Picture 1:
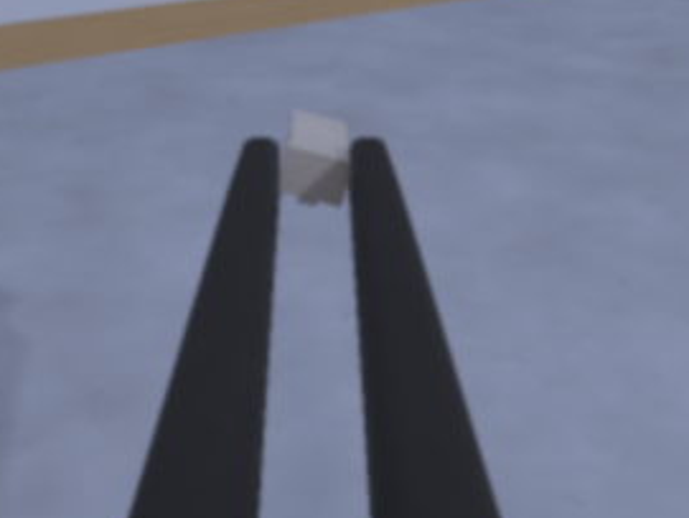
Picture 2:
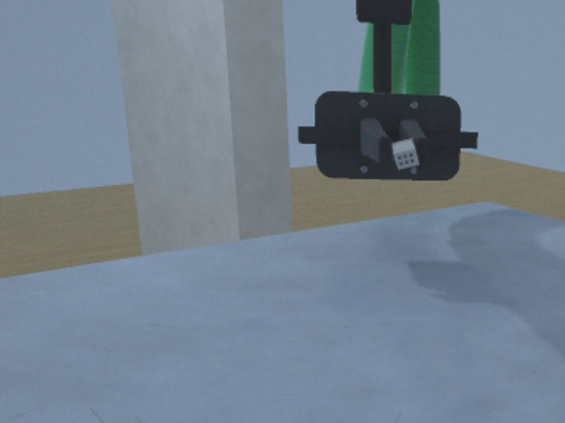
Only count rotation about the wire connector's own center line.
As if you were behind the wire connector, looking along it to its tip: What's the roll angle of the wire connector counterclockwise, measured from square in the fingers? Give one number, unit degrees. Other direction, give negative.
-14.8
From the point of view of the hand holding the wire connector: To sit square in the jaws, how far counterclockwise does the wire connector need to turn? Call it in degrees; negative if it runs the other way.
14.8
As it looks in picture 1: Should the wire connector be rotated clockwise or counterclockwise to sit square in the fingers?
Counterclockwise
